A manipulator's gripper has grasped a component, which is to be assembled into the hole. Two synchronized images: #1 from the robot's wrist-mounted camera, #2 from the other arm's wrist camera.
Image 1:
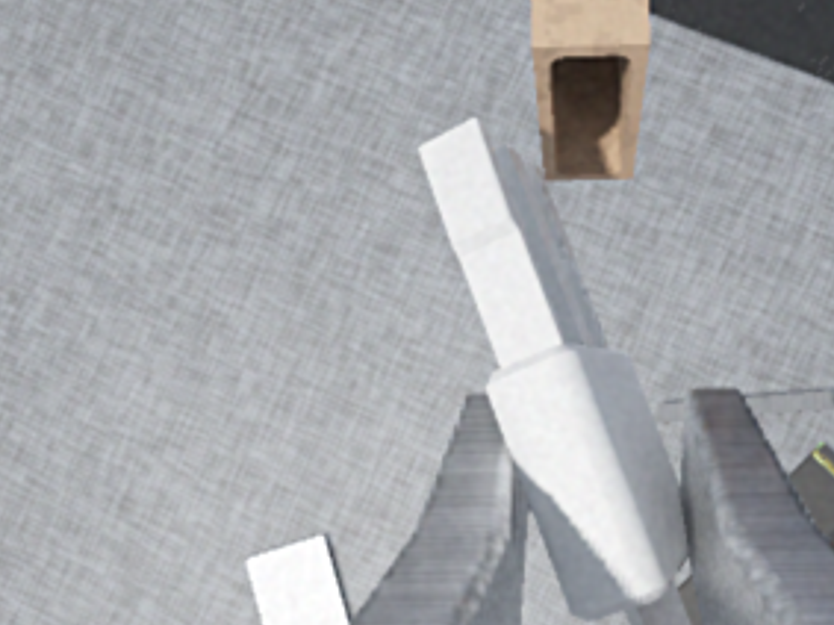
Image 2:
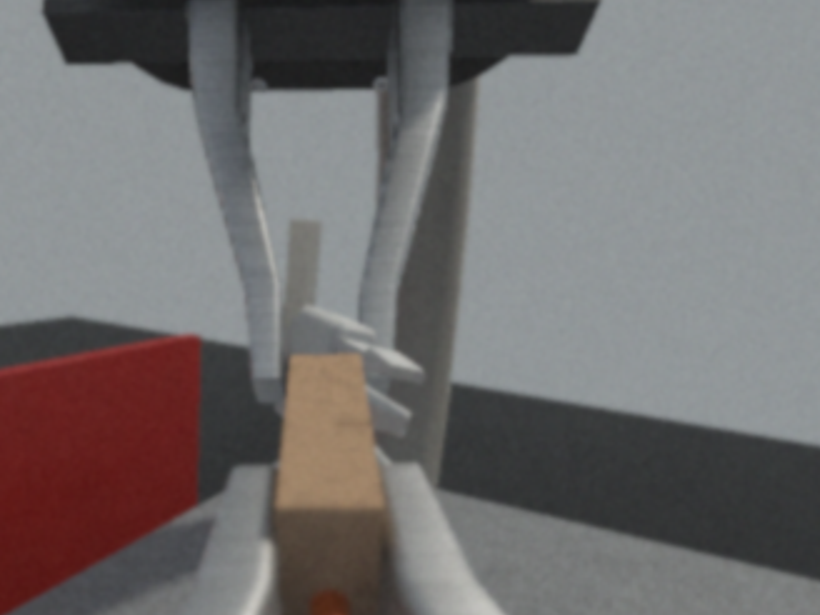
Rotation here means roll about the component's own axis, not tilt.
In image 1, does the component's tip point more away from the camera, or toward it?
Away
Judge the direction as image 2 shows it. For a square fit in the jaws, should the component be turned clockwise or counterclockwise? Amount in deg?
Counterclockwise, 17.0 degrees
